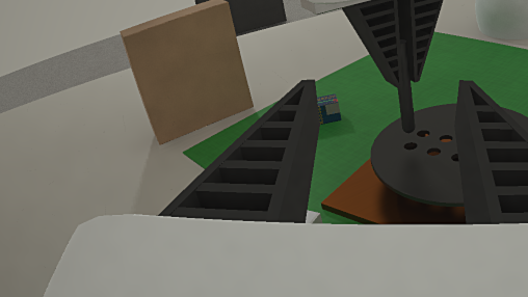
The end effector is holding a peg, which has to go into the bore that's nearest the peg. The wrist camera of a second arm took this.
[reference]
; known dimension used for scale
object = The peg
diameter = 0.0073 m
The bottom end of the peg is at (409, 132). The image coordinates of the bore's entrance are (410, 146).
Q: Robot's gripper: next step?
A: It's lined up and straight, so push it straight in.
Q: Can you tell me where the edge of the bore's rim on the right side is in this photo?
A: (417, 145)
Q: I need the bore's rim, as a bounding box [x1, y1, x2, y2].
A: [403, 142, 417, 149]
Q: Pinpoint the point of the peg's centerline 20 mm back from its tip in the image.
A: (405, 100)
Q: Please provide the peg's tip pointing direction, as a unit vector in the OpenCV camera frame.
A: [0.12, 0.86, 0.49]
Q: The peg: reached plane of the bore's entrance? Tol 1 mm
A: No
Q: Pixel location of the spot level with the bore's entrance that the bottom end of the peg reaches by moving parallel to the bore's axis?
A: (410, 146)
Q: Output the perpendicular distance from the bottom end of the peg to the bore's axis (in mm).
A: 0
